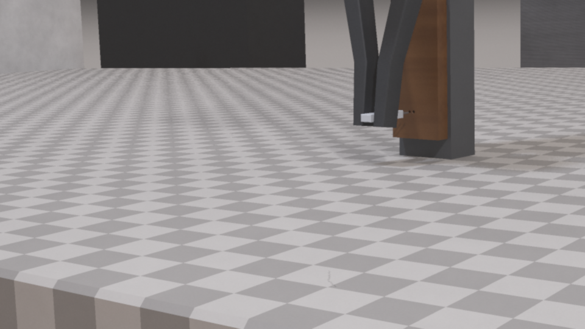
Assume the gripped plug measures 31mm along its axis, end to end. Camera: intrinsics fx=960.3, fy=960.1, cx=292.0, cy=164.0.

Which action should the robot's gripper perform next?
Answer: It's lined up and straight, so push it straight in.
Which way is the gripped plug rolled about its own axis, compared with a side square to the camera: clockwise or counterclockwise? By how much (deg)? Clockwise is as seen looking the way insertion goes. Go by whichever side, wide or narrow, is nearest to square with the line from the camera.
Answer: Can't tell exactly from this view: somewhere between 17 degrees clockwise and 23 degrees counterclockwise. A closer look or another angle would help.
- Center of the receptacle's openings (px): (411, 111)
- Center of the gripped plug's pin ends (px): (405, 112)
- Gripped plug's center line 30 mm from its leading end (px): (366, 118)
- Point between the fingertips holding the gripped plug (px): (374, 126)
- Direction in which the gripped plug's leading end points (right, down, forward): [0.70, -0.12, 0.71]
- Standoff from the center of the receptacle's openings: 4.4 mm
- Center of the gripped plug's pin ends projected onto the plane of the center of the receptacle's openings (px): (411, 111)
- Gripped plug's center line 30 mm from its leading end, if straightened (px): (366, 118)
